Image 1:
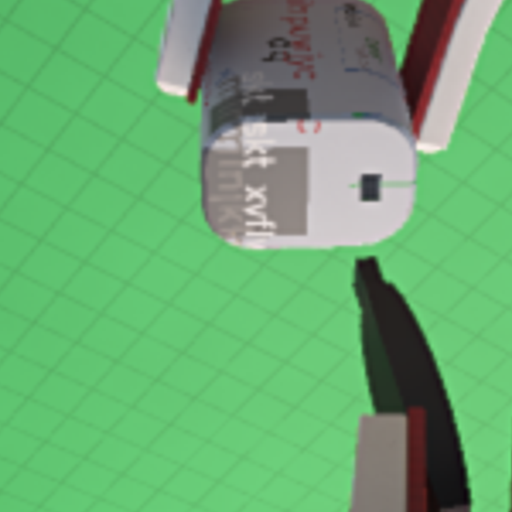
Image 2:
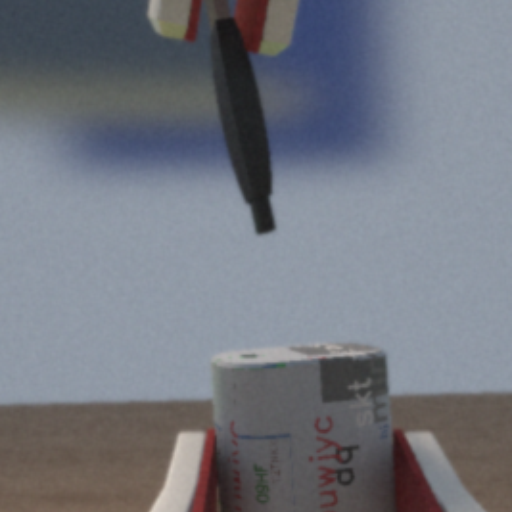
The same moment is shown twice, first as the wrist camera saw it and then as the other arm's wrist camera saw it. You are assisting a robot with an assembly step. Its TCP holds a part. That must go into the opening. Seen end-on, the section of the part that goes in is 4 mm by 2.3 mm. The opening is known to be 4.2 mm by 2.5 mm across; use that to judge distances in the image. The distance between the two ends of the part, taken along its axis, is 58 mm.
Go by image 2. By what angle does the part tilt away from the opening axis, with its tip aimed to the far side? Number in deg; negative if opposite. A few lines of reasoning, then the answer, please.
If it were straight, the part would be seen about 93° from end-on
It's seen about 95° from end-on
Its rear end leans 95 - 93 = 2° to the far side, so its tip points to the near side
Answer: -2
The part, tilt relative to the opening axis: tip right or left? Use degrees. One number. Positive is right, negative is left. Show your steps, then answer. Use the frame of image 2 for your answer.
Tip at (266, 232)
30 mm back along its center line: (224, 42)
If it were straight, that would be at (254, 36)
The difference has a component of 29.9 px left
At about 6.54 px/mm, that's 29.9 / 6.54 = 4.6 mm
Its rear end leans asin(4.6 / 30) = 9° that way, so its tip points right
Answer: 9
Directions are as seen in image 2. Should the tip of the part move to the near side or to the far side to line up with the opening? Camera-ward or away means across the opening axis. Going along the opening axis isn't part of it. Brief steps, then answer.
Image 2: tip at (266, 232), opening at (250, 356)
Image 1: tip at (363, 270), opening at (370, 187)
Let g be the gap along the axis, d the offset away from image 2's camera, and s the offset to the right in image 2
s ≈ 3.6 mm
In image 2 it looks 18.4 mm out along the axis: 0.99 g + 0.12 d = 18.4
In image 1 it looks 8.6 mm out along the axis: 0.61 g + 0.72 d - 0.34 s = 8.6
Solving: g = 18.9 mm, d = -2.3 mm
Answer: far side
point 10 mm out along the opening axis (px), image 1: (379, 240)
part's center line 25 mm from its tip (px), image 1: (428, 458)
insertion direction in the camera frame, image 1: [-0.12, -0.56, 0.82]
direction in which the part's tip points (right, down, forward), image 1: [-0.25, -0.60, 0.76]
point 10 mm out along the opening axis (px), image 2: (246, 291)
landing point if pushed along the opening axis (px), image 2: (273, 356)
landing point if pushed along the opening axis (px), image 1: (347, 167)
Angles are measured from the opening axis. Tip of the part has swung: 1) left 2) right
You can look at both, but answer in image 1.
1
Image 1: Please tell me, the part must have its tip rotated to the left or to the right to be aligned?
To the right.
